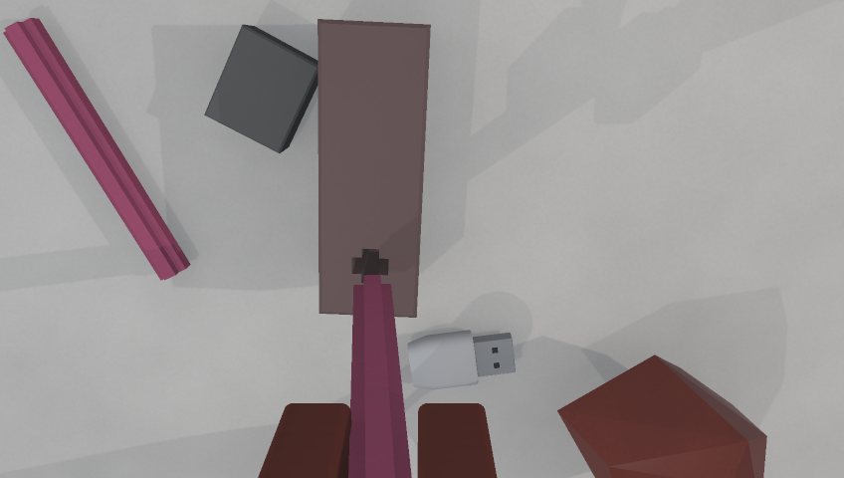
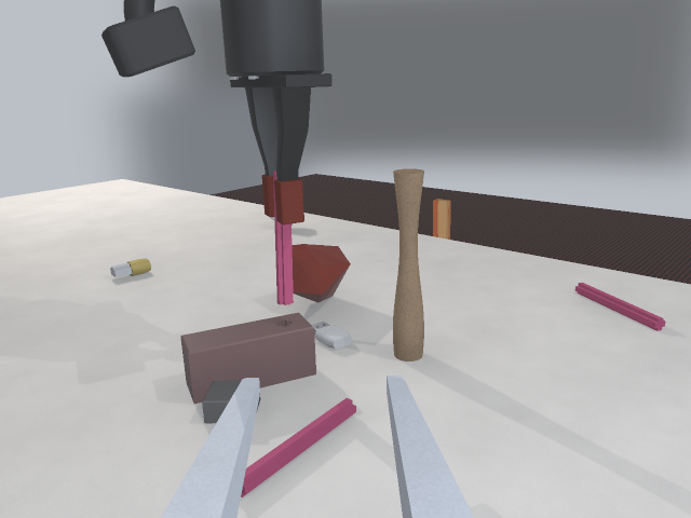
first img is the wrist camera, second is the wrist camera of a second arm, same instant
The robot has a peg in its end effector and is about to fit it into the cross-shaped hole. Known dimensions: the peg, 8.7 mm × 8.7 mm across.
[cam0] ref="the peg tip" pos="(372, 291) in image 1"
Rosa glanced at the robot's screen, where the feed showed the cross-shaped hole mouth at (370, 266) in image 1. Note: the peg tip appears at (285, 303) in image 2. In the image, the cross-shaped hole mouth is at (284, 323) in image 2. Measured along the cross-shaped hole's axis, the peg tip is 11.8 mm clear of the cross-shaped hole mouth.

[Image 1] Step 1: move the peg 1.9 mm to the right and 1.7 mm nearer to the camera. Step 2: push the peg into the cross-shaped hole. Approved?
No. That move goes the wrong way. Swing the peg's rear end 6° to the left and 3° nearer to the camera, pivoting on its leading end. Turn it 3° clockwise, as seen from its rear end. Move the peg 1.9 mm to the left and 1.7 mm nearer to the camera. Then push it straight in.

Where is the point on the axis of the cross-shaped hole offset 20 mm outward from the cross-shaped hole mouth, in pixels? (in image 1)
(362, 297)

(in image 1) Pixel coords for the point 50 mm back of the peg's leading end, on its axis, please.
(378, 432)

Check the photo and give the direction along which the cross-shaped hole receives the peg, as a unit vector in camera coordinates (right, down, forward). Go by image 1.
[0.00, -0.30, 0.96]

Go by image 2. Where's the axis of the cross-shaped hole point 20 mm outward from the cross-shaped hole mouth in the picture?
(282, 291)

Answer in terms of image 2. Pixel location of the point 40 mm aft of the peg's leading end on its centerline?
(283, 236)

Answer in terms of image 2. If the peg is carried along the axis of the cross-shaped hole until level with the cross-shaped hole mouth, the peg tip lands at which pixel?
(286, 321)

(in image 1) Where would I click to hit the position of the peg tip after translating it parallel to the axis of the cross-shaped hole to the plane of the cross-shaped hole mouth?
(376, 274)

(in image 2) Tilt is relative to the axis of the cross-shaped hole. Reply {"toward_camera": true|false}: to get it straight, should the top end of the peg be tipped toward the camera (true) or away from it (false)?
{"toward_camera": true}

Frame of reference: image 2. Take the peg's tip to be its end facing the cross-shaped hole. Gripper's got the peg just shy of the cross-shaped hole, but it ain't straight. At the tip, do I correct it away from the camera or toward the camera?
Away

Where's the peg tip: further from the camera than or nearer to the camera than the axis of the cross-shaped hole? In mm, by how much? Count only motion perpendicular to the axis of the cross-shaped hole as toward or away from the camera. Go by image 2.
Further, 2.1 mm

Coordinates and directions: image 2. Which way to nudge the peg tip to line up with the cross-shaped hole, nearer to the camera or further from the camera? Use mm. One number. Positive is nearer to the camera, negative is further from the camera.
2.1

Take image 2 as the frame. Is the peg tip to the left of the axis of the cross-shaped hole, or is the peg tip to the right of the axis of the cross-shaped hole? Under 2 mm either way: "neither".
neither

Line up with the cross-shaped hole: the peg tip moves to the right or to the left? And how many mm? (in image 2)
Left, 1.5 mm

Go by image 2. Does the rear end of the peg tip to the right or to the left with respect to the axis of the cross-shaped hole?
Right
